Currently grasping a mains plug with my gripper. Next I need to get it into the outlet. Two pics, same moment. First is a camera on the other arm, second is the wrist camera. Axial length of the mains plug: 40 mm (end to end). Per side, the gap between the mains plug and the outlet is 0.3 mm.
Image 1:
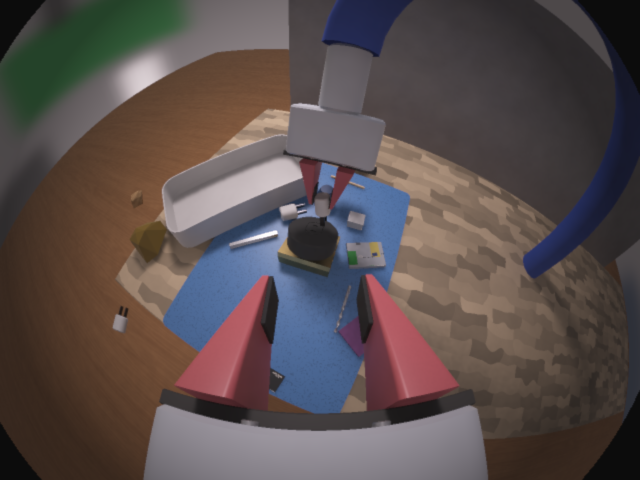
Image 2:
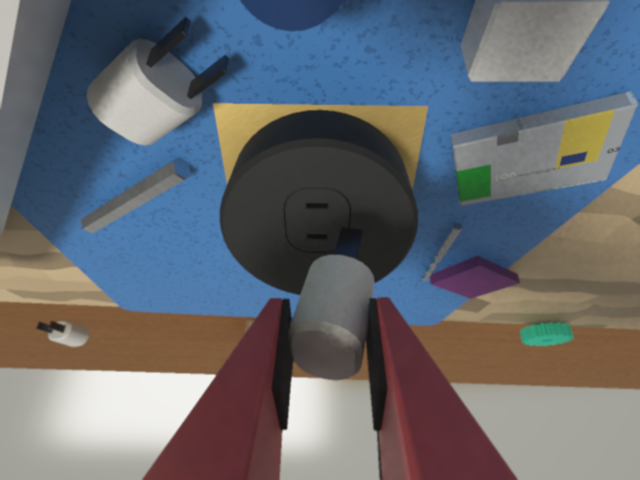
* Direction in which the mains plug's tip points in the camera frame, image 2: [0.23, -0.65, 0.72]
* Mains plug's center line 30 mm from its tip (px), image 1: (322, 202)
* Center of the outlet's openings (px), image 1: (314, 227)
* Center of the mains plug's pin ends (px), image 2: (351, 245)
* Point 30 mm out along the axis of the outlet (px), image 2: (314, 289)
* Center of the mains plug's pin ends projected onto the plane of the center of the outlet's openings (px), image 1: (322, 230)
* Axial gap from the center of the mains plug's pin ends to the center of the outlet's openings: 11.2 mm
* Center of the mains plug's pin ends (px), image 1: (323, 223)
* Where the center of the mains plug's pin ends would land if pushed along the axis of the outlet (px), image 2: (350, 223)

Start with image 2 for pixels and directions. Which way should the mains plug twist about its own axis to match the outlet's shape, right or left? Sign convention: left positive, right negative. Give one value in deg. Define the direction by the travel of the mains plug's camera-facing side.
-2
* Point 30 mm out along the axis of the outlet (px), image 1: (317, 208)

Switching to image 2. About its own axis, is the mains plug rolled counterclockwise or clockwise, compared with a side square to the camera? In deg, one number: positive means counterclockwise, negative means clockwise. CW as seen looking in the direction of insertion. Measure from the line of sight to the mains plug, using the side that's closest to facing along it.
9

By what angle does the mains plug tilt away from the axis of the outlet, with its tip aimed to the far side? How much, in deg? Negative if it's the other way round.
-2

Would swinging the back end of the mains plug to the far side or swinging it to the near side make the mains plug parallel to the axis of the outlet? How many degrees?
Near side, 2°

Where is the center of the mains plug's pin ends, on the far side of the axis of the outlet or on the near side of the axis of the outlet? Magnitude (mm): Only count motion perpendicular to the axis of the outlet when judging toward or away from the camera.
Far side, 0.5 mm

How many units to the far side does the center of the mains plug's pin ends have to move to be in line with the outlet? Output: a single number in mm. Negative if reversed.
-0.5
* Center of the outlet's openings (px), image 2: (317, 222)

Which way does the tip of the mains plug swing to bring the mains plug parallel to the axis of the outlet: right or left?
Left

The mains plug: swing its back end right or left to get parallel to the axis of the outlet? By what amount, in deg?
Right, 12°
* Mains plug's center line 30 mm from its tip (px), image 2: (331, 323)
